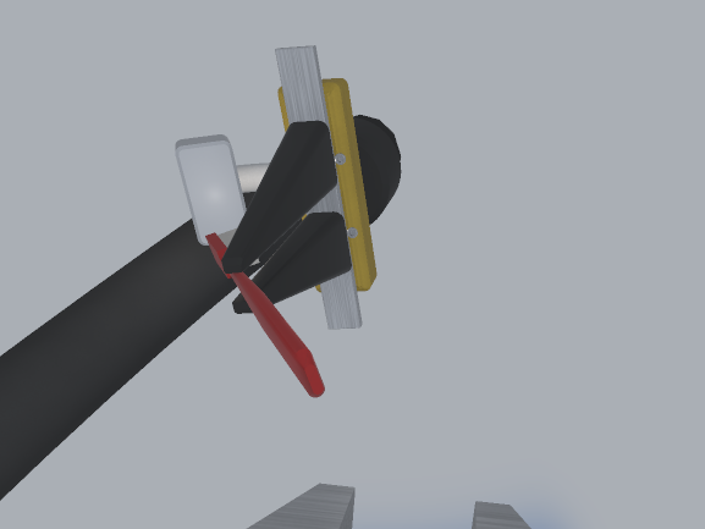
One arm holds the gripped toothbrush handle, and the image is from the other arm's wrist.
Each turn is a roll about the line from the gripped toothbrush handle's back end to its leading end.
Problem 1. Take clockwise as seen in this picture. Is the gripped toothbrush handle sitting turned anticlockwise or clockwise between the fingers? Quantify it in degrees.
8.8° anticlockwise
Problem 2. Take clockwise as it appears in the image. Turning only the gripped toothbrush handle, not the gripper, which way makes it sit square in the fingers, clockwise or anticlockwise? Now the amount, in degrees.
8.8° clockwise
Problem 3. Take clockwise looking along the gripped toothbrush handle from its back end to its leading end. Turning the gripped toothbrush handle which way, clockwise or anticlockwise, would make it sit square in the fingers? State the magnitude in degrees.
8.8° anticlockwise
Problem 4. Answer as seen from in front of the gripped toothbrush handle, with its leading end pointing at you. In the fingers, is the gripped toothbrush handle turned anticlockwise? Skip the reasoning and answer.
yes
